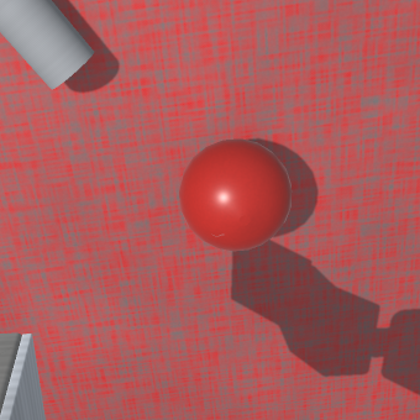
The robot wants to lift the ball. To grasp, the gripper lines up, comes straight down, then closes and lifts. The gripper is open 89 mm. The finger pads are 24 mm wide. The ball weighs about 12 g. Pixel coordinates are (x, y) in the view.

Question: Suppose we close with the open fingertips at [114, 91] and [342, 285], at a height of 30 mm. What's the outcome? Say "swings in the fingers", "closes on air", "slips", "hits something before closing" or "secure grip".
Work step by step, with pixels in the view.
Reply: Way in: clear.
The fingers overlap it by 3 mm from their tips.
They meet a corner or a slope.
That's too steep for friction to hold.
Answer: slips
